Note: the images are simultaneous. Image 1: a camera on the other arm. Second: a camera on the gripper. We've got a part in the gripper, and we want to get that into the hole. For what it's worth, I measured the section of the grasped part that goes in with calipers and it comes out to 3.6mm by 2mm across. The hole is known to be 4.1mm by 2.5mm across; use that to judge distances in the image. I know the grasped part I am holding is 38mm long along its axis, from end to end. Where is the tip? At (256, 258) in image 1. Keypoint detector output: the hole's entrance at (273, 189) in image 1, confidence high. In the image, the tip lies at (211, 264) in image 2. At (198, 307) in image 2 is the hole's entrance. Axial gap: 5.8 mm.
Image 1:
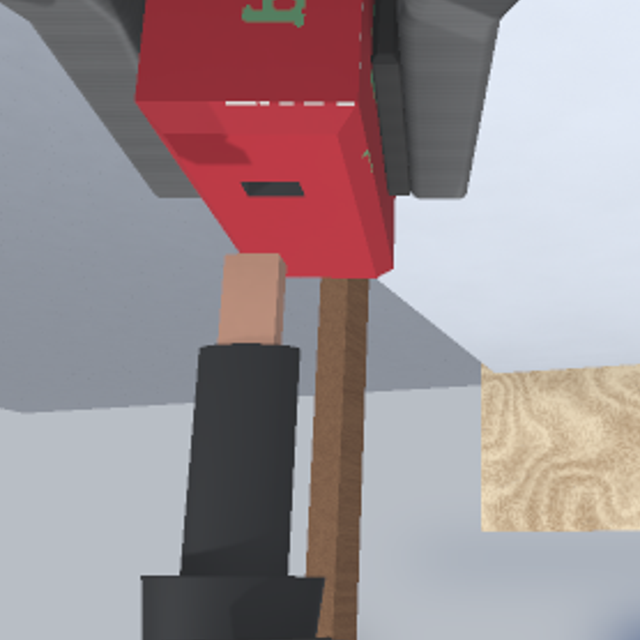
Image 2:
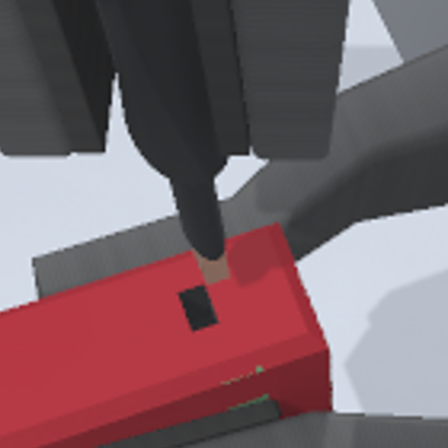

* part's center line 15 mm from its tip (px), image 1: (240, 489)
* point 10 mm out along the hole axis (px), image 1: (264, 327)
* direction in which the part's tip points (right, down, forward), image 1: [0.00, -0.97, 0.26]
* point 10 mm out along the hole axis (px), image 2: (182, 250)
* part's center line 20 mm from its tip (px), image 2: (177, 119)
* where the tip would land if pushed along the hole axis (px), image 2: (219, 297)
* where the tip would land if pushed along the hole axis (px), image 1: (261, 177)

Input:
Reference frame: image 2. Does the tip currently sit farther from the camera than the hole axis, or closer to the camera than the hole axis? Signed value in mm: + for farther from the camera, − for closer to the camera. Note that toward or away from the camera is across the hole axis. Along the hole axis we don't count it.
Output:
0.5

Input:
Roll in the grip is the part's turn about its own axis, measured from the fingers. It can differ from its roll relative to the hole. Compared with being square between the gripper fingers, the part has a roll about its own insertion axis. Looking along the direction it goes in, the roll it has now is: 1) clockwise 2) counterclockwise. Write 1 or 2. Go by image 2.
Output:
2

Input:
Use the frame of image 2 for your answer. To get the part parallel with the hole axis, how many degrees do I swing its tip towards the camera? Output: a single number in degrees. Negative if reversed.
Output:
0
